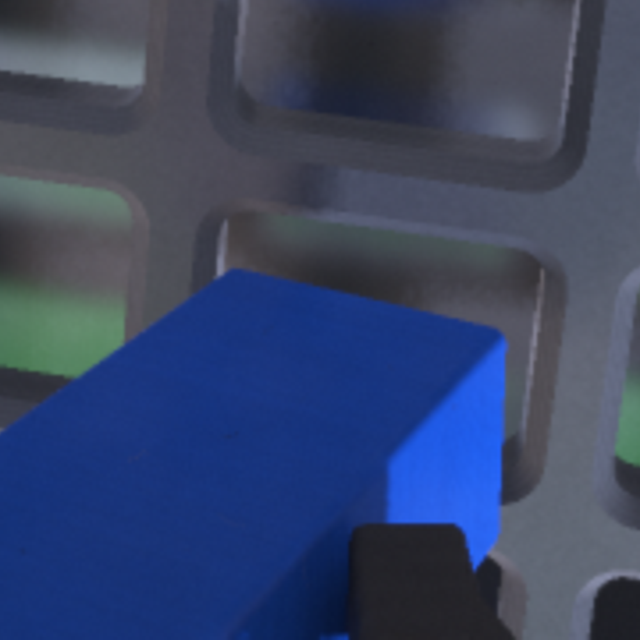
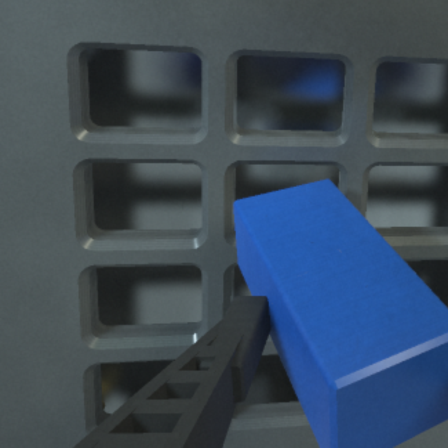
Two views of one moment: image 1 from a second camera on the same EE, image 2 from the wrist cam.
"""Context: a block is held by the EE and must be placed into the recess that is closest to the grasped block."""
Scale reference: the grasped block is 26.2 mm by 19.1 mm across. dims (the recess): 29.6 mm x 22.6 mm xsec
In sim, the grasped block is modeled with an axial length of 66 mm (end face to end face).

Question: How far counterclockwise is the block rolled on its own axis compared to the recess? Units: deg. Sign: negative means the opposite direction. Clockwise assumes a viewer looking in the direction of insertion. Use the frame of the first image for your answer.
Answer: +5

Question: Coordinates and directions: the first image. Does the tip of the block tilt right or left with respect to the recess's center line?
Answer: Right

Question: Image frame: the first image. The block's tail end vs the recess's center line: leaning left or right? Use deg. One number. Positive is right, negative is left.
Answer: -20

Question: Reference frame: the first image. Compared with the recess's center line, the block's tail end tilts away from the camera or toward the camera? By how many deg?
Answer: 0°
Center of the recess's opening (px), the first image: (369, 353)
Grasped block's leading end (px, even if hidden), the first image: (362, 397)
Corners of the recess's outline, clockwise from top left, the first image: (218, 215), (548, 262), (519, 490), (198, 439)
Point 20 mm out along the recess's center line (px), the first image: (350, 473)
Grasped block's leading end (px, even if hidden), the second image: (284, 220)
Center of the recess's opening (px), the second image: (286, 204)
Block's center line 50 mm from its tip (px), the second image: (363, 340)
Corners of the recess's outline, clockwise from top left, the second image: (232, 166), (341, 167), (337, 240), (231, 242)
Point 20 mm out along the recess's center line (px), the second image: (282, 242)
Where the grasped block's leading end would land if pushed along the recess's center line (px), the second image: (286, 205)
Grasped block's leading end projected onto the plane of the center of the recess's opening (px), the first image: (369, 351)
